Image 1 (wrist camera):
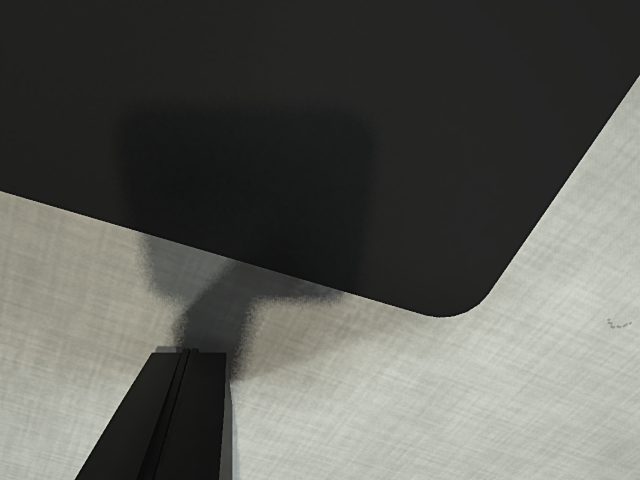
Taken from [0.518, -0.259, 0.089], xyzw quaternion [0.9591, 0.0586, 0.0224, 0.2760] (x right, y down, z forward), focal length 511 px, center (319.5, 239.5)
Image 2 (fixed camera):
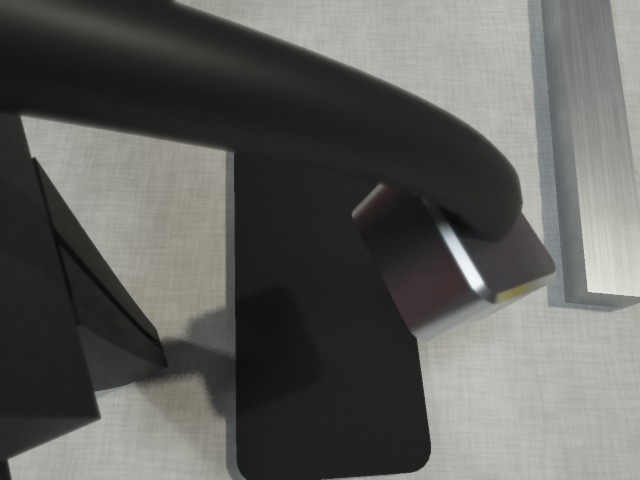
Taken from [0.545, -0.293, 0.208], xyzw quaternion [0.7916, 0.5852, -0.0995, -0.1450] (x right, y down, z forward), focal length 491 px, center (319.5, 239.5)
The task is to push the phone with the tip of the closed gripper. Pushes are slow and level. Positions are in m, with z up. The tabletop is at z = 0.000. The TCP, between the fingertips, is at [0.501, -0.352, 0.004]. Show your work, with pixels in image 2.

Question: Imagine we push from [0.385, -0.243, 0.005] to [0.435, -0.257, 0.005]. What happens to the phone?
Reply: Center of mass: [321, 281]
Path: [315, 69] to [318, 159]
The line of the push goes through the center of mass.
That leaves almost no lever to turn it.
Answer: It slides along with almost no turn.
